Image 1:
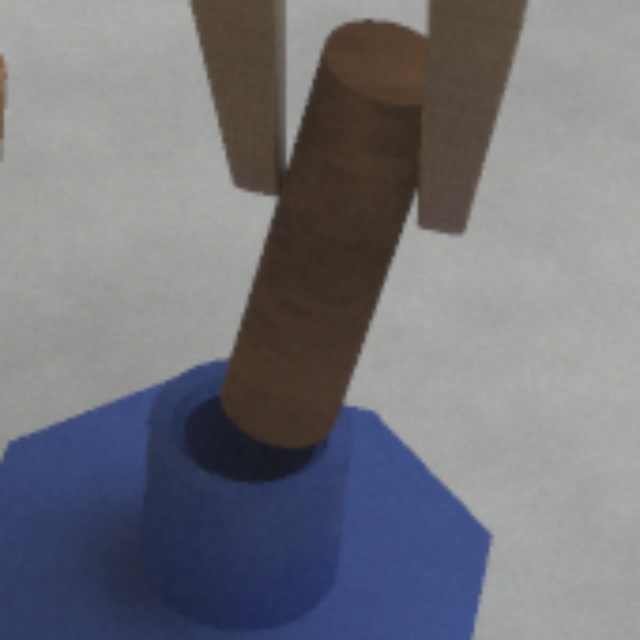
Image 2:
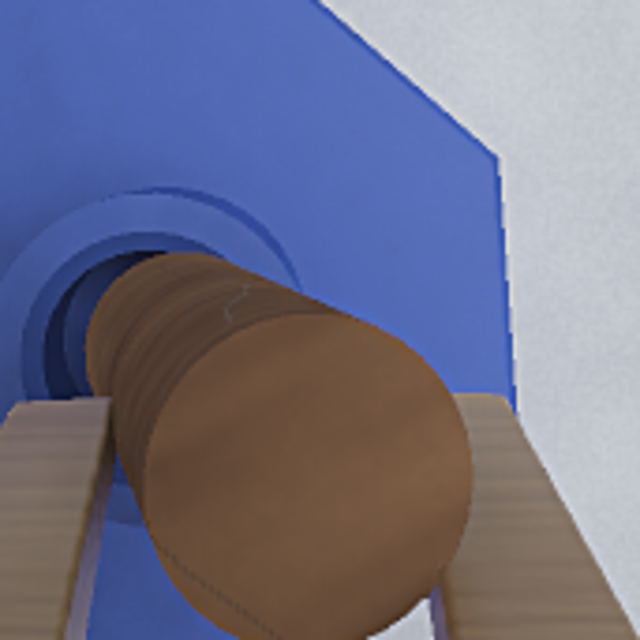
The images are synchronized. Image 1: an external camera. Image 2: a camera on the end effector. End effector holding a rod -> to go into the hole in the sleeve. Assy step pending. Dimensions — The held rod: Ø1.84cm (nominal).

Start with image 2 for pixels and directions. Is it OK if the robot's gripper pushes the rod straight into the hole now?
Not yet. Swing the rod's tail end 9° left, pivoting on its tip. Shift the rod 0.0038 m left and 0.0013 m down in the image. Then guide it straight in.
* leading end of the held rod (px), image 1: [279, 403]
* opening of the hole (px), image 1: [251, 426]
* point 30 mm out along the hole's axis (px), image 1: [263, 277]
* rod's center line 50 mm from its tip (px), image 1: [359, 156]
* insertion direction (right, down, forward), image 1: [-0.07, 0.76, 0.65]
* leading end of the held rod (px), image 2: [184, 350]
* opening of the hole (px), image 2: [147, 358]
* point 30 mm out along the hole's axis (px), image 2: [117, 404]
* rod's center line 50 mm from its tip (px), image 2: [264, 434]
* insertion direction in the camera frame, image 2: [-0.02, 0.05, 1.00]
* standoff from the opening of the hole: 0.0050 m
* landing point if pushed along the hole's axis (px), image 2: [187, 344]
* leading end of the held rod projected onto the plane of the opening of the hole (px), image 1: [277, 426]
